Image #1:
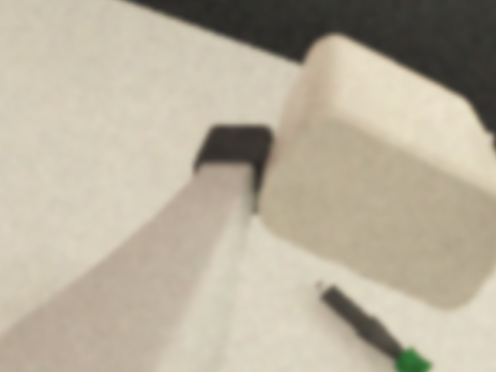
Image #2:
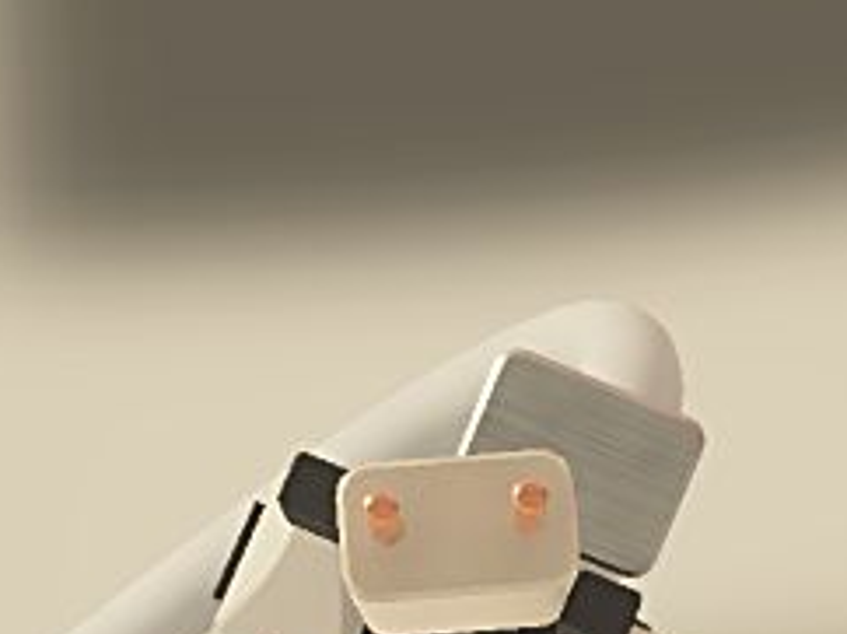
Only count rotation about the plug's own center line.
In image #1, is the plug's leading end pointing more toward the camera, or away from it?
away
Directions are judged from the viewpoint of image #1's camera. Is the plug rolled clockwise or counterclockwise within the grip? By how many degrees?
clockwise, 28°
